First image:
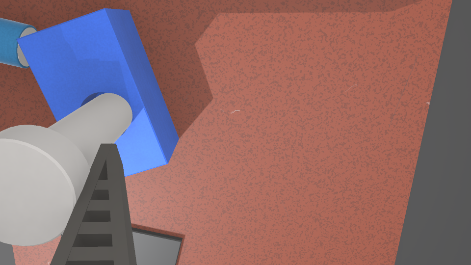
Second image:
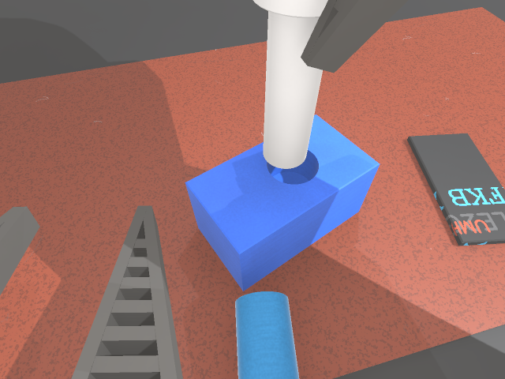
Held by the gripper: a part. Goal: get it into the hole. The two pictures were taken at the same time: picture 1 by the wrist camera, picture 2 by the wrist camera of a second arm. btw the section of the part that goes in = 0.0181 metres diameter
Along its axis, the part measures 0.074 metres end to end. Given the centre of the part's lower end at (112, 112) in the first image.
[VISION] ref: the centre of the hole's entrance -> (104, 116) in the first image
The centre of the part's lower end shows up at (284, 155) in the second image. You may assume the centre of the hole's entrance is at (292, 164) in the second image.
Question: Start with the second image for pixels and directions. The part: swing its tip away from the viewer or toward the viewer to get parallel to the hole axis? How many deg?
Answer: 1° away

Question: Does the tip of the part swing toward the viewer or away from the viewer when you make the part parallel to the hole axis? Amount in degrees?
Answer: 1° away
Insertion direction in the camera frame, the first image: [-0.01, -0.31, 0.95]
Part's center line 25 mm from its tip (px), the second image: (289, 107)
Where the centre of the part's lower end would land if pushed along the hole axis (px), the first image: (113, 111)
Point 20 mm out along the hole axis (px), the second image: (297, 127)
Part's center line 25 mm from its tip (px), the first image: (90, 130)
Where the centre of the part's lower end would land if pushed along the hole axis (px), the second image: (284, 158)
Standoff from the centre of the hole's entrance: 1 mm

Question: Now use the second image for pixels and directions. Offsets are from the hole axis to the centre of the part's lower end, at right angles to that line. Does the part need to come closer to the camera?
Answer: Yes.

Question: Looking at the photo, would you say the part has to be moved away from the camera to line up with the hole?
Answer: No

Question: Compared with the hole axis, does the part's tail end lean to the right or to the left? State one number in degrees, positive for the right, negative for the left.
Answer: 1

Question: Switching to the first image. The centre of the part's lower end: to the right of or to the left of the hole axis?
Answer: Right

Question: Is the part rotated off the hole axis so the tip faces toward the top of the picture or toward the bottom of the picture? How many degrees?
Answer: 1° up
